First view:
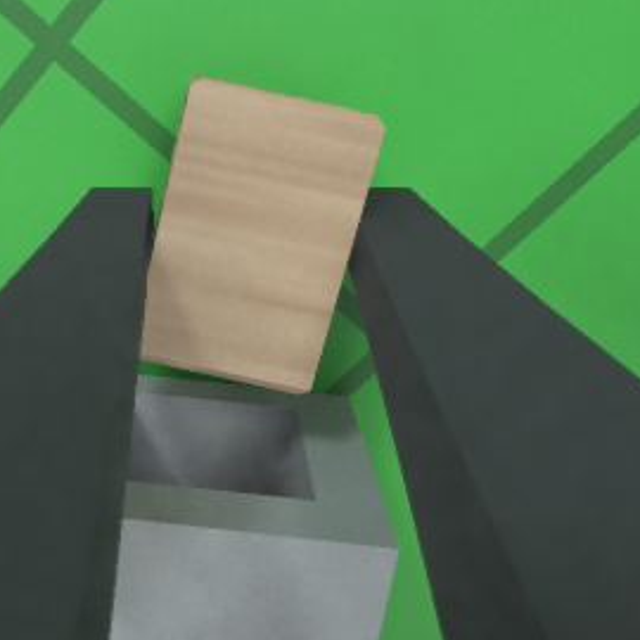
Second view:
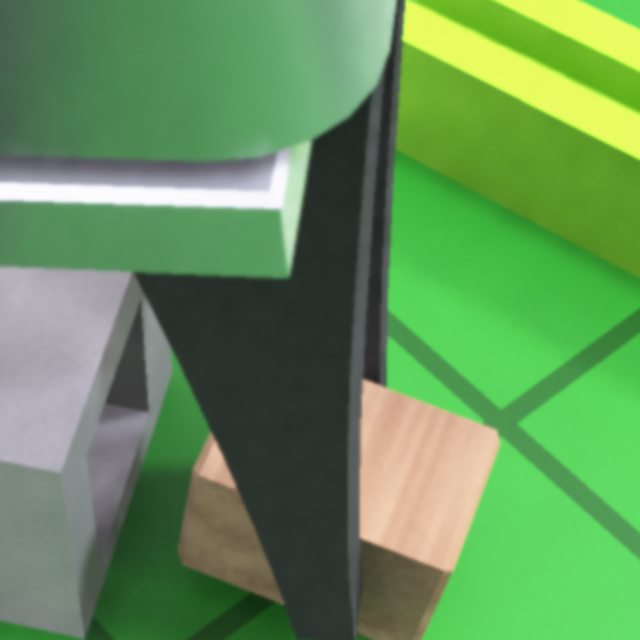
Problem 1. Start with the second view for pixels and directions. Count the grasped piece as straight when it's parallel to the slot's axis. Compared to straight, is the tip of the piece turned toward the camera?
Yes

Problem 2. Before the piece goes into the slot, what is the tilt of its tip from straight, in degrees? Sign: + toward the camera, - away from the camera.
+2.0°

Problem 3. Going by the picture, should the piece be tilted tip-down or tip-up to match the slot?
tip-down

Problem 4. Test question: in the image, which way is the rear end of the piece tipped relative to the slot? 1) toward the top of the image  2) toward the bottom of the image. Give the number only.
2

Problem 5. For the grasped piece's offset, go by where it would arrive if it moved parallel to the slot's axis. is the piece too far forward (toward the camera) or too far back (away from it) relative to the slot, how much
too far back, 1.9 mm

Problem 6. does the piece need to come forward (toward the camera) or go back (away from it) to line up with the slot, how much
forward, 1.9 mm
